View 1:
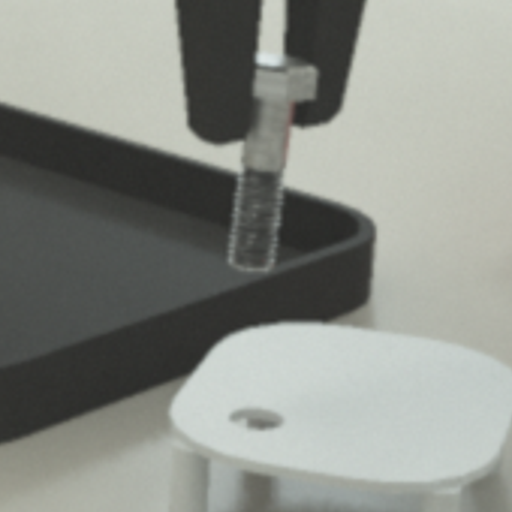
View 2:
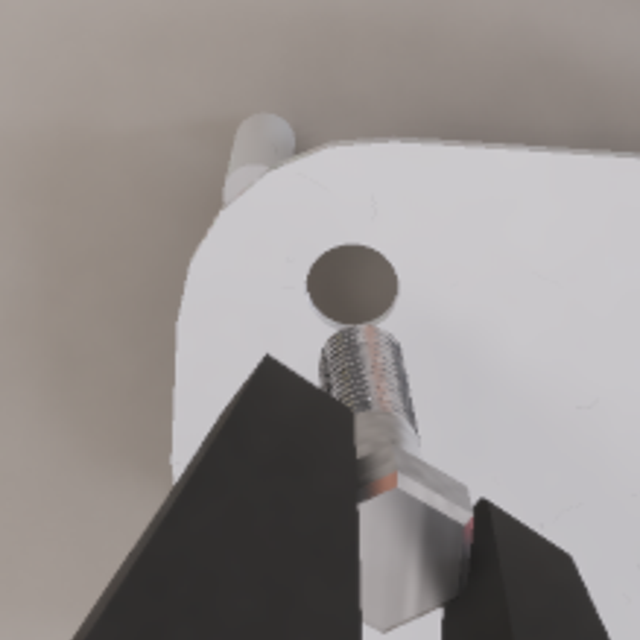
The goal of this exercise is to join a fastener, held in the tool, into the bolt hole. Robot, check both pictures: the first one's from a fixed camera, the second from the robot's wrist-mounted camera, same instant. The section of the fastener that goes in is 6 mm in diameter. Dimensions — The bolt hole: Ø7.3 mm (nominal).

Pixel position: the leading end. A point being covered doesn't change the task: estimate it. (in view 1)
(250, 265)

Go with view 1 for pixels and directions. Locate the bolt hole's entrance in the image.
(256, 418)

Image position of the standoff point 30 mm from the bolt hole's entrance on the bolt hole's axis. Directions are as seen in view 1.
(271, 202)

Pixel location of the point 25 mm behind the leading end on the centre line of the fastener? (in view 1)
(274, 77)

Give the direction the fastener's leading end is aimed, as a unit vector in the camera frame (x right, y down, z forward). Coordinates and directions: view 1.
[-0.11, 0.96, 0.24]

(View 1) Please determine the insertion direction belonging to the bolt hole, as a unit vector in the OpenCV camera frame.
[-0.04, 0.95, 0.30]

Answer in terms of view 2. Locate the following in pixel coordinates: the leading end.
(360, 361)

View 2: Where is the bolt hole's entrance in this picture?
(352, 288)

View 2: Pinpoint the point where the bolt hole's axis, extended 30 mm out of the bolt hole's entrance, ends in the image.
(345, 446)

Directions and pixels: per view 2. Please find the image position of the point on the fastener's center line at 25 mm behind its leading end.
(388, 540)

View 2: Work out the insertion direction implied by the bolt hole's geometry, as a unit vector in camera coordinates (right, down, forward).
[0.00, -0.33, 0.94]

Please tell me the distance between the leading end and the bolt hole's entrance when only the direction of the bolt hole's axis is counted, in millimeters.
20.9 mm

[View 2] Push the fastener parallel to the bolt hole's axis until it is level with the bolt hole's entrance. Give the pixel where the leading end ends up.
(363, 259)

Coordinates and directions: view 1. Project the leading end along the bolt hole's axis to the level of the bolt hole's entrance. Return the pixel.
(240, 414)

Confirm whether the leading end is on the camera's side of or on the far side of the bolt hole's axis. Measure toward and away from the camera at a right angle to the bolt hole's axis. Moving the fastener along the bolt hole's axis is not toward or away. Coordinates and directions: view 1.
Far side

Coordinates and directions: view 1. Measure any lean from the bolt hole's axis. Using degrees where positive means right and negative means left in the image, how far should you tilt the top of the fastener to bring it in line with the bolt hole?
-4°

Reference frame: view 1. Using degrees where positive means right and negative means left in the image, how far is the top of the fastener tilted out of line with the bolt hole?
4°

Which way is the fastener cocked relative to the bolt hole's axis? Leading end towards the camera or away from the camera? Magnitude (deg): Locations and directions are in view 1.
Towards, 4°

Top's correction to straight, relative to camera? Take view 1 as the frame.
4° toward the camera.
